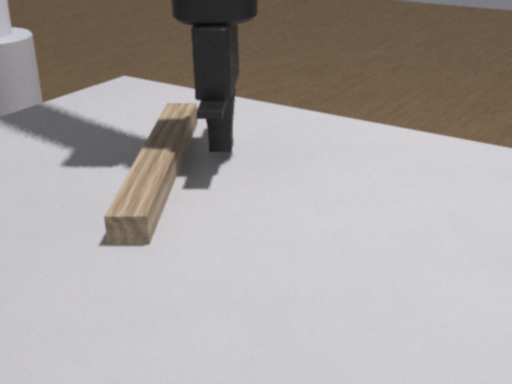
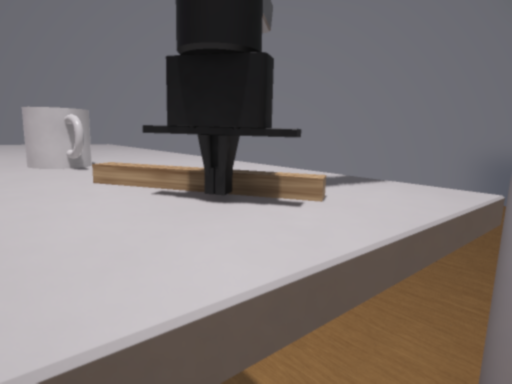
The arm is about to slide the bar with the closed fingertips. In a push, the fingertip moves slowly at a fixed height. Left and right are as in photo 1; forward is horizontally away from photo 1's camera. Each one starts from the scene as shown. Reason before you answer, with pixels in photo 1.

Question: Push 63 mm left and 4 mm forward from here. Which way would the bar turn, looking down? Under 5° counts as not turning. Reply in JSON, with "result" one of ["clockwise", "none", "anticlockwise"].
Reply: Center of mass: (159, 161)
Path: (221, 148) to (139, 148)
Looking along the push, its line passes 33 mm right of the center of mass.
Pushing on the right turns it counterclockwise.
Answer: {"result": "anticlockwise"}

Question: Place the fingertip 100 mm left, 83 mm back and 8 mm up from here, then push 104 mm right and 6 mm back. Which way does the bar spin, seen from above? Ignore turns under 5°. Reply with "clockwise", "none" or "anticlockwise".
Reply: Center of mass: (159, 161)
Path: (64, 185) to (221, 185)
Looking along the push, its line passes 56 mm right of the center of mass.
Pushing on the right turns it counterclockwise.
Answer: anticlockwise

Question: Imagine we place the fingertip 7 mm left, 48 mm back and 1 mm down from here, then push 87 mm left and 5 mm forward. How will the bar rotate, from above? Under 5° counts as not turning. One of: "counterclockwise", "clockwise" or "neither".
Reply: Center of mass: (159, 161)
Path: (208, 173) to (87, 173)
Looking along the push, its line passes 14 mm left of the center of mass.
Pushing on the left turns it clockwise.
Answer: clockwise
